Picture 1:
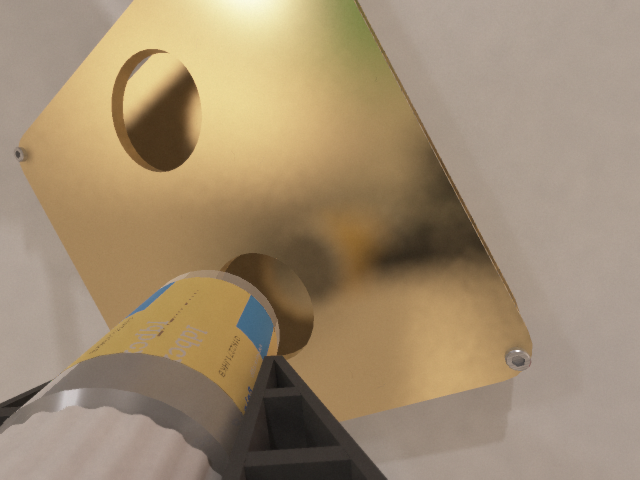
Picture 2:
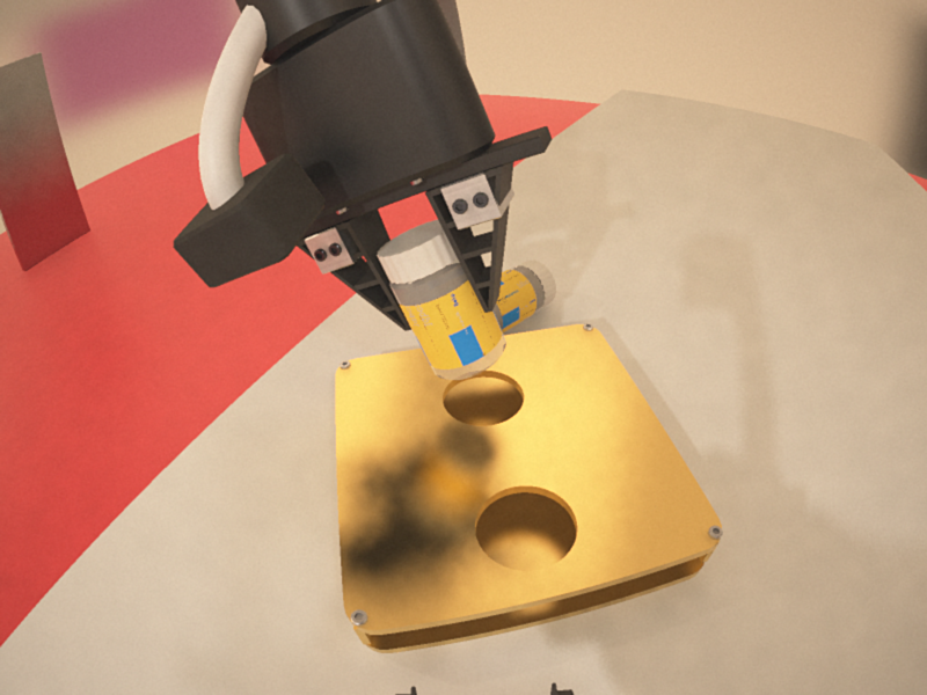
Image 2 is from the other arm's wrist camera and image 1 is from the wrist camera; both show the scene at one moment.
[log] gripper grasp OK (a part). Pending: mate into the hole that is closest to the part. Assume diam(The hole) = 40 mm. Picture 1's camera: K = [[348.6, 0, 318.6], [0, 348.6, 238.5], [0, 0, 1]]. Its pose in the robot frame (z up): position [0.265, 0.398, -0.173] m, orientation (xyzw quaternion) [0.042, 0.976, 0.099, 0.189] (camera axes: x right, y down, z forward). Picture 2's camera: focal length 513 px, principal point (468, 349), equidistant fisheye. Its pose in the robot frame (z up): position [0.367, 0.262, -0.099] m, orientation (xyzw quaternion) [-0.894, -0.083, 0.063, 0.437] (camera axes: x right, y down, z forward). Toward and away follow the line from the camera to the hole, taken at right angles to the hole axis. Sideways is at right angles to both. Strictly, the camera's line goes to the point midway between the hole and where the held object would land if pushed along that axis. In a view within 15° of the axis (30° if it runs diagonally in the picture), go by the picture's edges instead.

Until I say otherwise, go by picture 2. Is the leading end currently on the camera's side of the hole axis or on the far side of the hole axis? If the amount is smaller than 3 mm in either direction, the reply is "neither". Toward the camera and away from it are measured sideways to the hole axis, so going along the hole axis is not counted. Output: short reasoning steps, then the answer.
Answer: Picture 2: leading end at (470, 358), hole at (483, 396)
Picture 1: leading end at (214, 329), hole at (260, 309)
Let g be the gap along the axis, d the offset away from picture 2's camera, and s the offset to the right in picture 2
s ≈ -5.1 mm
In picture 2 it looks 17.2 mm out along the axis: 0.73 g + 0.68 d + 0.01 s = 17.2
In picture 1 it looks -3.0 mm across the axis (down is positive): 0.93 d - 0.36 s = -3.0
Solving: g = 28.5 mm, d = -5.2 mm
Answer: camera's side
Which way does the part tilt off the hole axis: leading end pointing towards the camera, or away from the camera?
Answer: towards
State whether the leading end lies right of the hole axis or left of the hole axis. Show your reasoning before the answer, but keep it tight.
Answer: Leading end at (470, 358), hole at (483, 396)
Gap along the axis ≈ 28.3 mm
Pushed straight in, it lands at (473, 404)
Its miss has a component of 10.5 px left
Scale that way ≈ 2.06 px/mm
Offset = 10.5 / 2.06 = 5.1 mm
Answer: left
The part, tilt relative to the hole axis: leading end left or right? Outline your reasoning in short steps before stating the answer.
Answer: Leading end at (470, 358)
50 mm back along its center line: (425, 259)
If it were straight, that would be at (466, 258)
The difference has a component of 42.2 px left
At about 2.51 px/mm, that's 42.2 / 2.51 = 16.8 mm
Its rear end leans asin(16.8 / 50) = 20° that way, so its leading end points right
Answer: right
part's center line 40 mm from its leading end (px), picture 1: (139, 458)
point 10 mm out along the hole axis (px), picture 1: (244, 321)
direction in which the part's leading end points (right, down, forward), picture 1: [0.00, -0.24, 0.97]
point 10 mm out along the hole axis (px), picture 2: (482, 381)
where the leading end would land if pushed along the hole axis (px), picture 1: (267, 292)
